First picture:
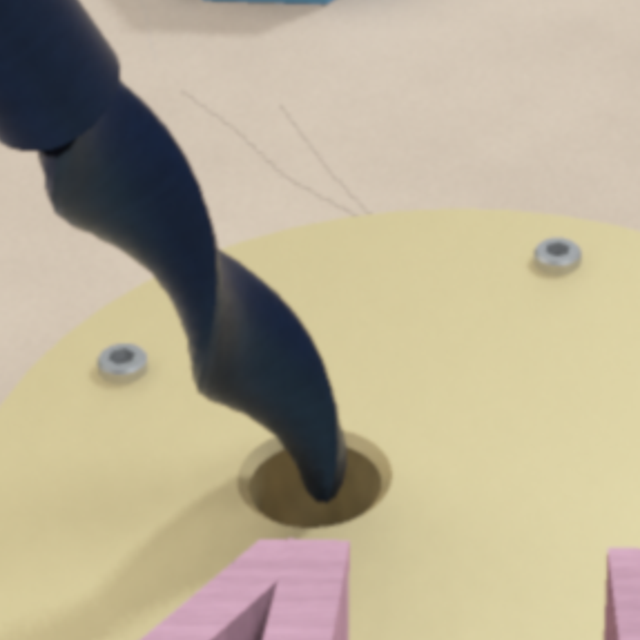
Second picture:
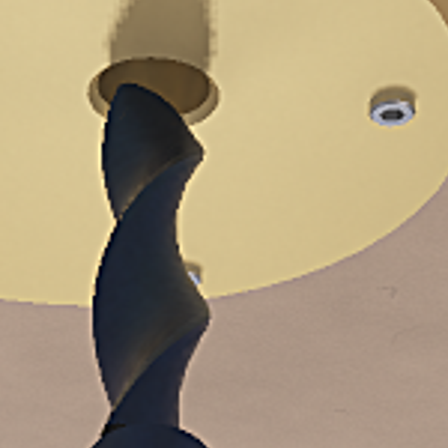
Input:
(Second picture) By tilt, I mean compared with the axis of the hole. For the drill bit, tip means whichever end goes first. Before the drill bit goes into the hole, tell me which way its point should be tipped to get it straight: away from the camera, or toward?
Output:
Toward
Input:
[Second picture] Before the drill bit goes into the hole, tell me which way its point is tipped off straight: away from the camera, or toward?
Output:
Away
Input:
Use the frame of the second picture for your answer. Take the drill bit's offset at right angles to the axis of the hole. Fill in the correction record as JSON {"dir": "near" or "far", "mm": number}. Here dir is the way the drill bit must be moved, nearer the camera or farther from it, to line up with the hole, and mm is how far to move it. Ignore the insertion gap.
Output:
{"dir": "near", "mm": 1.1}
